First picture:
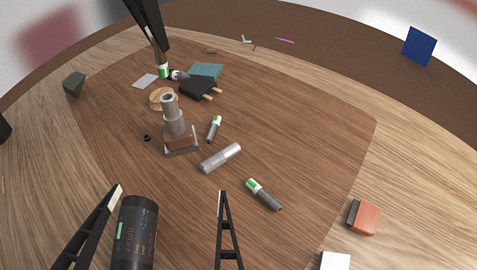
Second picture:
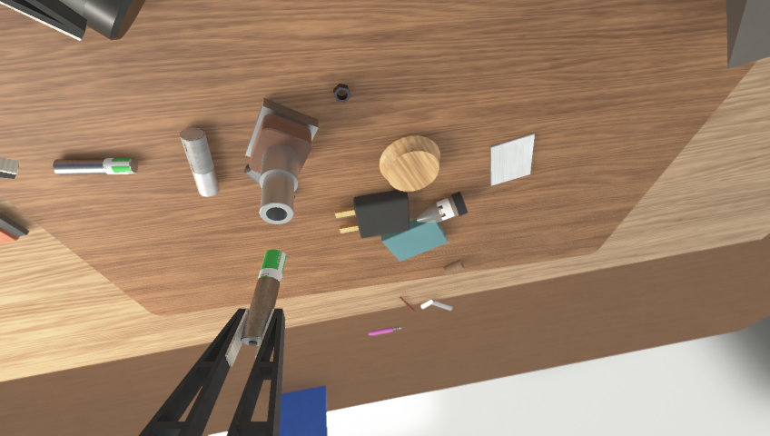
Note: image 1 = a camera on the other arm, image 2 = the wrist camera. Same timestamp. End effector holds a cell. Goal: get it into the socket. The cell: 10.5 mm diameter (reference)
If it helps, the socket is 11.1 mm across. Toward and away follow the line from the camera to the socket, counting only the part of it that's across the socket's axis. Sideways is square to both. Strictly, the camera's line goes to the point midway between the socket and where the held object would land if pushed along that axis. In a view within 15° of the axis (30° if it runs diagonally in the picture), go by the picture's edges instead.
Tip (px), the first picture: [163, 74]
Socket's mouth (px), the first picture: [167, 96]
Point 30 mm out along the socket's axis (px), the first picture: [160, 72]
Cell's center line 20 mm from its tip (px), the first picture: [160, 57]
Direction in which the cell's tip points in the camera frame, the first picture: [-0.10, 0.58, 0.81]
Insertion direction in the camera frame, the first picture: [0.01, 0.67, 0.74]
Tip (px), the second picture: [276, 254]
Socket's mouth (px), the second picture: [276, 214]
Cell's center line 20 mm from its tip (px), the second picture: [266, 290]
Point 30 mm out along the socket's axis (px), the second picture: [273, 259]
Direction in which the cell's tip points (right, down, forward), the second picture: [0.00, -0.75, 0.66]
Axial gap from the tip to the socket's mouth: 25.1 mm
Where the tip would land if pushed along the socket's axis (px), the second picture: [278, 217]
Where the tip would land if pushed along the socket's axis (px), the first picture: [169, 95]

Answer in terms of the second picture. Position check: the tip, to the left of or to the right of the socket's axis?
Right

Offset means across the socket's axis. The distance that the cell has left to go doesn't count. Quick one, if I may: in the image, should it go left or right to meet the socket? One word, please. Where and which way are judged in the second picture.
left

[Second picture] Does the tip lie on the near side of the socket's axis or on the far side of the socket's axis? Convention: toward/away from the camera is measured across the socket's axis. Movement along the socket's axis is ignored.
Far side

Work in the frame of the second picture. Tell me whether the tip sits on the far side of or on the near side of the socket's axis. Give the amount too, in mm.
Far side, 2.8 mm

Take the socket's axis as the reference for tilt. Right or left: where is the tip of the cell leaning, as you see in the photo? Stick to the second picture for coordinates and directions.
right

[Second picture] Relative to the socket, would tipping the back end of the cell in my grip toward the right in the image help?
Yes
